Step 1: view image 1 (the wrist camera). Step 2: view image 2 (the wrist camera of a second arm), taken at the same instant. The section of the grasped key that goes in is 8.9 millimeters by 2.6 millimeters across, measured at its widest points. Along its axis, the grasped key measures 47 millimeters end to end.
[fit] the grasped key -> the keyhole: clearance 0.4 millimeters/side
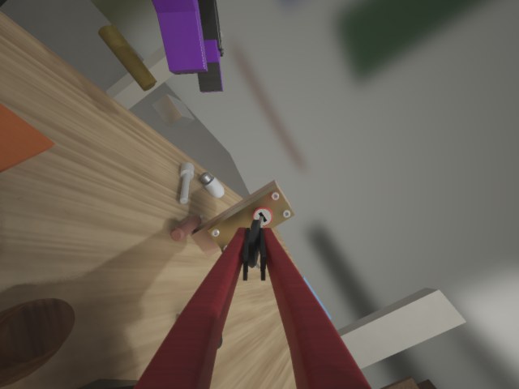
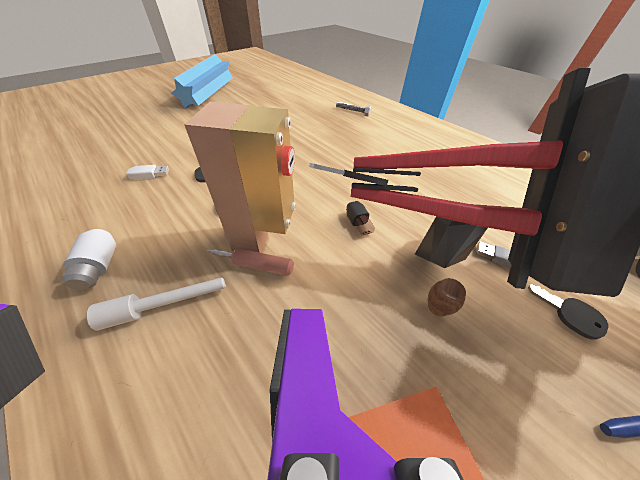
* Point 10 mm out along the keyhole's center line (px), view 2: [307, 163]
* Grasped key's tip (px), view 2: [309, 164]
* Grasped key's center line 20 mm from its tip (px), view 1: [258, 231]
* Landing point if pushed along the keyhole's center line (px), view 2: [290, 162]
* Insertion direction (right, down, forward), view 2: [-0.99, -0.13, 0.09]
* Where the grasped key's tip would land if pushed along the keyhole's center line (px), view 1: [261, 215]
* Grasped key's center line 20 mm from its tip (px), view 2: [342, 172]
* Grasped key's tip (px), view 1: [261, 220]
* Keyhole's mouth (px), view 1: [262, 217]
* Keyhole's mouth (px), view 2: [291, 161]
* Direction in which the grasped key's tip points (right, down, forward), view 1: [0.14, -0.26, 0.96]
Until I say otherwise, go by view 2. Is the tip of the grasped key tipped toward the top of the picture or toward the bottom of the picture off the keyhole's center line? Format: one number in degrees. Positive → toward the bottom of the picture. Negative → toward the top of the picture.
-6.3
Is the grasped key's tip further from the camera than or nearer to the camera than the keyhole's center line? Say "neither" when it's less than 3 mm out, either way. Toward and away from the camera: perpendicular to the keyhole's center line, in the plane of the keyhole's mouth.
neither
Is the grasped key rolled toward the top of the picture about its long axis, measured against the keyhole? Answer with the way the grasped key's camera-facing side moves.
Yes
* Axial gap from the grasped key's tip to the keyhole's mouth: 11.4 mm
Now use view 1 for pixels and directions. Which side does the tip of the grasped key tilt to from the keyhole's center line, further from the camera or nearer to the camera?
Nearer
